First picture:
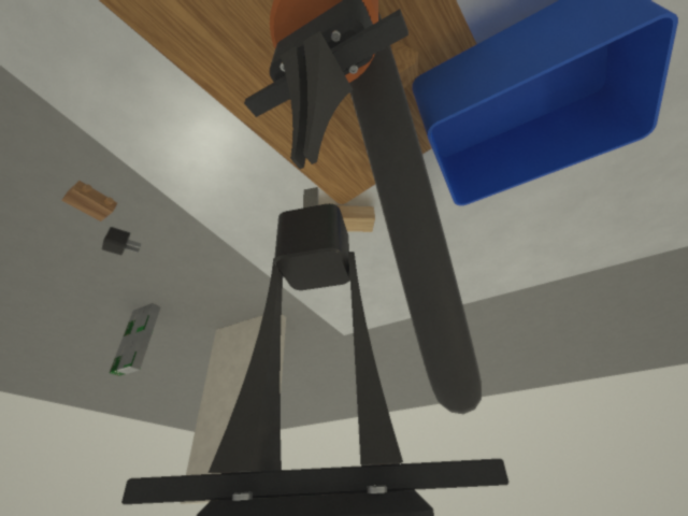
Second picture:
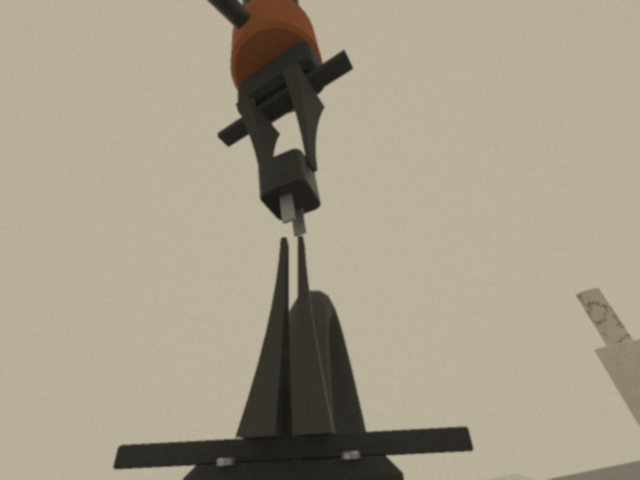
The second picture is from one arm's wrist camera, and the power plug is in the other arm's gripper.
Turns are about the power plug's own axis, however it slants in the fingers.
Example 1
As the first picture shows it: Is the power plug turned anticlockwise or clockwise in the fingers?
anticlockwise
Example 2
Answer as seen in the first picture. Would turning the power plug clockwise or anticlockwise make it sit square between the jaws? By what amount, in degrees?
8° clockwise
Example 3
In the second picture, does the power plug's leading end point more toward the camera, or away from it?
toward
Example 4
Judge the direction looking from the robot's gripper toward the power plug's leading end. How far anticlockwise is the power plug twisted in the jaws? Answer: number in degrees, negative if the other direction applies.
8
